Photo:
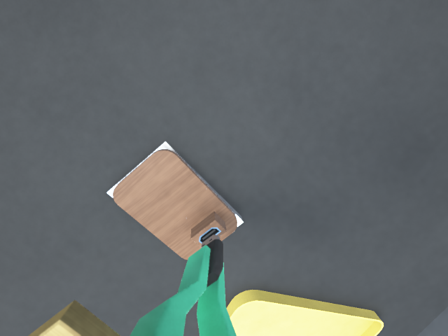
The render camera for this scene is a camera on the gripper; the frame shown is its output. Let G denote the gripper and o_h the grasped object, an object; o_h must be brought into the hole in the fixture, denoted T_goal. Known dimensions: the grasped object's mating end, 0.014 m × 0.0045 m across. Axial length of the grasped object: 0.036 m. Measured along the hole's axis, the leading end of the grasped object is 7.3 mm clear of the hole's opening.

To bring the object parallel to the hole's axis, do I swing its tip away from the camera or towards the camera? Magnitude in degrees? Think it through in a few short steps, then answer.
Tip at (209, 241)
10 mm back along its center line: (208, 250)
If it were straight, that would be at (210, 251)
The difference has a component of 1.0 px towards the camera
At about 1.31 px/mm, that's 1.0 / 1.31 = 0.8 mm
Its tail end leans asin(0.8 / 10) = 5° that way, so its tip points away from the camera
=> 5 degrees towards

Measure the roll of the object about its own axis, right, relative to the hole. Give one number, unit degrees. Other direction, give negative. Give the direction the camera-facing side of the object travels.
0

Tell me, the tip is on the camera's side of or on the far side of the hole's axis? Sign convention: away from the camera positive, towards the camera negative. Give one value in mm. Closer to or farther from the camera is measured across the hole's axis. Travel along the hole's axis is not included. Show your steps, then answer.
Tip at (209, 241), hole at (208, 235)
Gap along the axis ≈ 7.3 mm
Pushed straight in, it lands at (209, 234)
Its miss has a component of 1.0 px towards the camera
Scale that way ≈ 1.21 px/mm
Offset = 1.0 / 1.21 = 0.8 mm
=> -0.8

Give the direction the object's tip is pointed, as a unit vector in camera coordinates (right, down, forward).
[0.00, -0.28, 0.96]

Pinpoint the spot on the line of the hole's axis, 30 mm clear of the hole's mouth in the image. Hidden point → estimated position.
(211, 268)

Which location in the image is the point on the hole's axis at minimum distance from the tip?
(209, 242)
